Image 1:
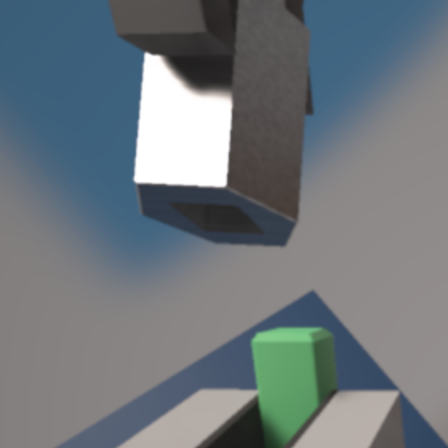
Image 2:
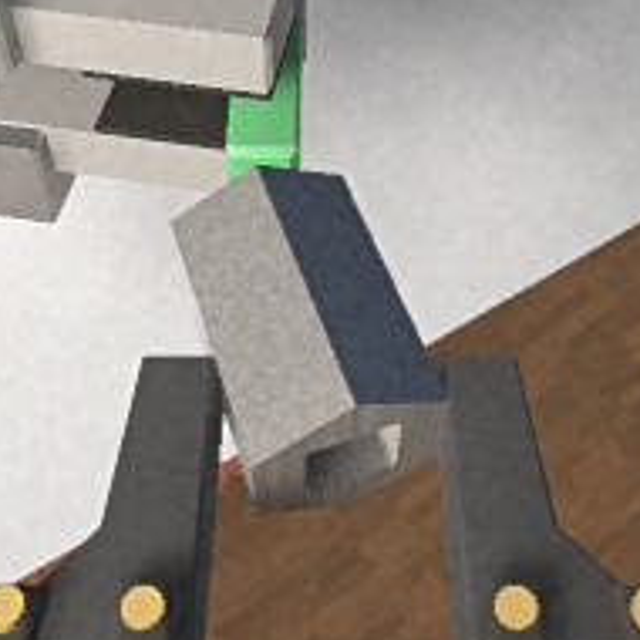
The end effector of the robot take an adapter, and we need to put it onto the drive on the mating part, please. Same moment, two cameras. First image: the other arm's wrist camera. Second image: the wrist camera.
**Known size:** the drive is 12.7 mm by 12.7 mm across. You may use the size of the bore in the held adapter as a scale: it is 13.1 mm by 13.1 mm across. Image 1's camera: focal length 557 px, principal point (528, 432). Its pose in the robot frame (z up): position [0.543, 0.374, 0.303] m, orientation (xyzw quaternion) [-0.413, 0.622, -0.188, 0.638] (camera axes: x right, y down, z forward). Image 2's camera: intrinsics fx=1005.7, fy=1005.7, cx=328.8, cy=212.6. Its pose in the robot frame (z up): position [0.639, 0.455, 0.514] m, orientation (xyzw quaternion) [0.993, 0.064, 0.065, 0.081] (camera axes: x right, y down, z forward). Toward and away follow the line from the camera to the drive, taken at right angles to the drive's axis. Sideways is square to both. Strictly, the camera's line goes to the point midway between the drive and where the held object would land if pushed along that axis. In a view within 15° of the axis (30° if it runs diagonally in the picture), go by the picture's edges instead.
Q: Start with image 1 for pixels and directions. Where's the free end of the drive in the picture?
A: (293, 330)
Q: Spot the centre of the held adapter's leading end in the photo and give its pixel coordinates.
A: (219, 219)
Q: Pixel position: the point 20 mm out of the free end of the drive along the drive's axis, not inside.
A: (282, 228)
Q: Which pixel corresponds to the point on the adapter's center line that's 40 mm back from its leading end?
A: (233, 28)
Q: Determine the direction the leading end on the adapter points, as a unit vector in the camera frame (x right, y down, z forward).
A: [-0.04, 1.00, -0.07]
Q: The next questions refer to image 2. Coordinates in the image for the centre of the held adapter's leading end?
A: (259, 227)
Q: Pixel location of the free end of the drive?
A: (263, 177)
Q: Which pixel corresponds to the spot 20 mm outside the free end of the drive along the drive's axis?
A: (258, 267)
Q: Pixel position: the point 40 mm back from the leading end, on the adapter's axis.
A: (351, 456)
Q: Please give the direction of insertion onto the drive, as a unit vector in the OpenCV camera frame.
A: [0.00, -0.77, 0.64]
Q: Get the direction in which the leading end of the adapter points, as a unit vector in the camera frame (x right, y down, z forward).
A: [-0.34, -0.74, 0.58]
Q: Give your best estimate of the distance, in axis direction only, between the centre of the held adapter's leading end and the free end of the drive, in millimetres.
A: 21.8 mm
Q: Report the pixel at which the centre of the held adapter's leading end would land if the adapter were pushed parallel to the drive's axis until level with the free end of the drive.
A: (265, 127)
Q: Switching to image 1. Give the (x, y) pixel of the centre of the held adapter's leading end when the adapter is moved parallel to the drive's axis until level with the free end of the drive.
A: (234, 329)
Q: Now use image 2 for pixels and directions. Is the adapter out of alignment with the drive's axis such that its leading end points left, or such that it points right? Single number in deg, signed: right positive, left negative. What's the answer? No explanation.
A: -20
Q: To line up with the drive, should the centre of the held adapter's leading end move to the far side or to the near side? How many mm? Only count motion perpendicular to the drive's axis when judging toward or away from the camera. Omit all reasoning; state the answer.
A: far side, 12.6 mm
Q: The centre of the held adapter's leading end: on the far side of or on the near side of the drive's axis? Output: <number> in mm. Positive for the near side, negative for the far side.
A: 12.6
